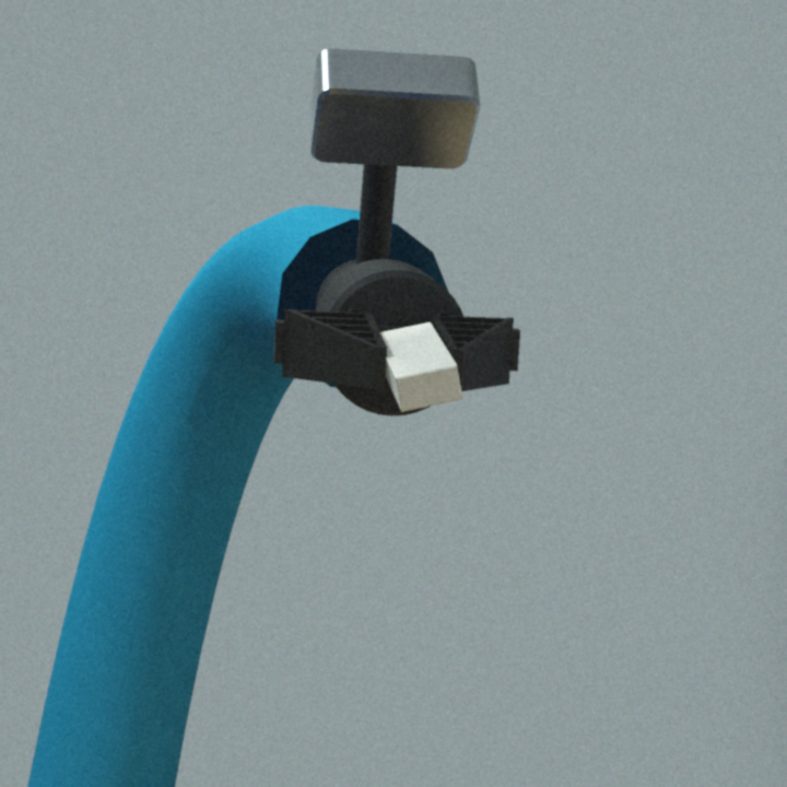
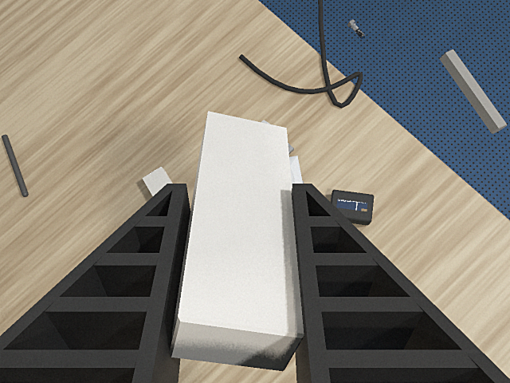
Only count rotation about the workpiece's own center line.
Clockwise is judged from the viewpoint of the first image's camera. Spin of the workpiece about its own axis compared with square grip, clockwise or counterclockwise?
counterclockwise
